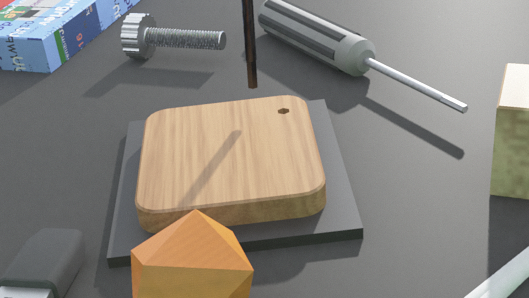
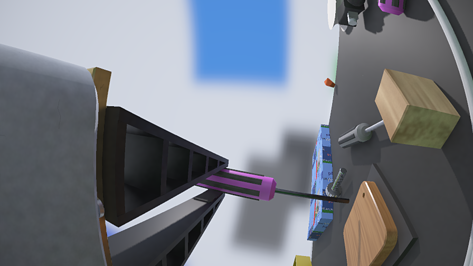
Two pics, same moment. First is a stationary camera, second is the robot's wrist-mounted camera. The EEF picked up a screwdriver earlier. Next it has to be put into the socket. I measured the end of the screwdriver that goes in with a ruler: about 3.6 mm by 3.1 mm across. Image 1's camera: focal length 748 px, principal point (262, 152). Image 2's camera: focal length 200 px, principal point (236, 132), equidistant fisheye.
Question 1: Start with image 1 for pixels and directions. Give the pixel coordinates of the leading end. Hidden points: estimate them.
(252, 87)
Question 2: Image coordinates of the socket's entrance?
(283, 111)
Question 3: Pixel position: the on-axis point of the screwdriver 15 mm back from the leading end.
(250, 45)
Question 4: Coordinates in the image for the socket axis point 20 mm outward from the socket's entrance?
(278, 55)
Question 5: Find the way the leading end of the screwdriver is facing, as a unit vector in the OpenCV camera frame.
[0.05, 0.85, 0.53]
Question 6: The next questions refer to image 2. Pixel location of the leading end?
(348, 201)
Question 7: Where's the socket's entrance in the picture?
(363, 195)
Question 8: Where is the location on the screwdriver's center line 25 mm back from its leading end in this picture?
(317, 197)
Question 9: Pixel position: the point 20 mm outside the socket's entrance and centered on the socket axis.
(337, 193)
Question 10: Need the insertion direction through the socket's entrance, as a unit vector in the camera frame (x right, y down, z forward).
[0.96, 0.11, -0.27]
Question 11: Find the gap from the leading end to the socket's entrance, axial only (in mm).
8.0
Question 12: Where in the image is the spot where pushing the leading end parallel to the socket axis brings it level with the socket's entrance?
(358, 201)
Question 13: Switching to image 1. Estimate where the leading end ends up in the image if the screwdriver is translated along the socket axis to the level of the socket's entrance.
(255, 108)
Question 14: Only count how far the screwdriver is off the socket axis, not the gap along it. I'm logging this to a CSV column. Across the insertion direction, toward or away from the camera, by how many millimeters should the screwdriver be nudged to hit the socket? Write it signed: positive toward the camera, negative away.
4.0
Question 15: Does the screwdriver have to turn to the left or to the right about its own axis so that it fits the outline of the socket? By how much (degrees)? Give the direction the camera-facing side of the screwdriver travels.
Can't tell exactly from this view: somewhere between 16° left and 27° right. I'd look again from closer, or from another side.
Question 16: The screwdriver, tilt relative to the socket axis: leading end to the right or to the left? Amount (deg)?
2° left
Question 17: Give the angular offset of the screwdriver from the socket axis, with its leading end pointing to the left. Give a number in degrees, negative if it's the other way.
2
